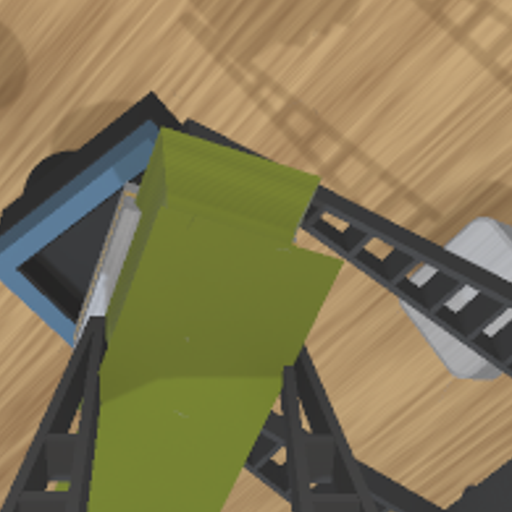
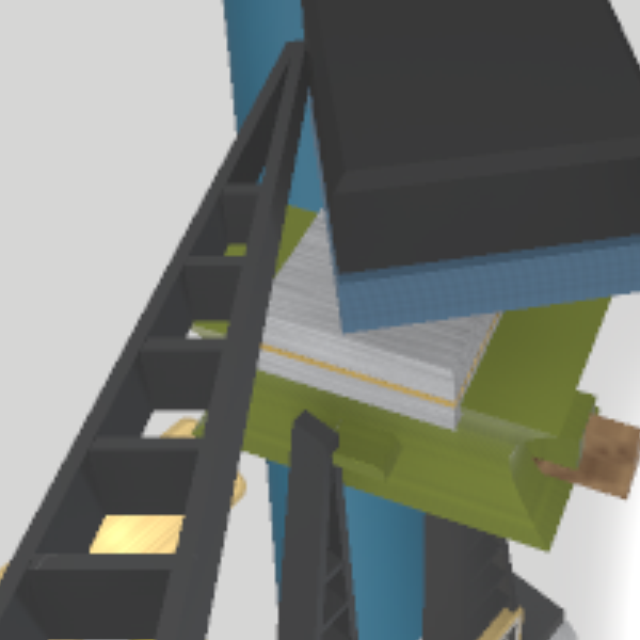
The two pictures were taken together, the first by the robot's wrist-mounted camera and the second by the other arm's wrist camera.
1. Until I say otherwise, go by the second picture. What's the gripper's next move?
Turn the grasped part 31 degrees clockwise, as seen from its tail end. Shift the grasped part 11 mm right and 2 mm to the far side. Then push it straight in.

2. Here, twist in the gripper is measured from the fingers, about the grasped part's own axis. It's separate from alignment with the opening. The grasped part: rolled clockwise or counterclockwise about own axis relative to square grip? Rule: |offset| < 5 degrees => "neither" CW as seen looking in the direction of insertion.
clockwise
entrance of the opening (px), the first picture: [137, 278]
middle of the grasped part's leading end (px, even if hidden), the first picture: [182, 275]
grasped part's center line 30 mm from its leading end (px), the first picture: [185, 382]
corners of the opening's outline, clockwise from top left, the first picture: [19, 269], [145, 172], [252, 287], [129, 372]
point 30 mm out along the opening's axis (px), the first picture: [129, 375]
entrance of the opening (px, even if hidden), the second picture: [473, 199]
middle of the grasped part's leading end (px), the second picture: [392, 266]
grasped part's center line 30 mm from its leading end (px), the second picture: [397, 411]
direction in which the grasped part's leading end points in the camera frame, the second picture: [0.01, -0.80, -0.60]
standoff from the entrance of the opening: 11 mm
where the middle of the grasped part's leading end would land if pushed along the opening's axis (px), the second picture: [390, 209]
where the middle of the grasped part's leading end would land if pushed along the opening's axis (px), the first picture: [182, 245]

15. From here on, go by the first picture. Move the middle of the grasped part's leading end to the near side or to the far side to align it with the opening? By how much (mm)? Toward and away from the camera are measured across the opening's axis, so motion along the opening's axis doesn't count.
far side, 7 mm

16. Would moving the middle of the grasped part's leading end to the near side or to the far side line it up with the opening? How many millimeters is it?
far side, 7 mm
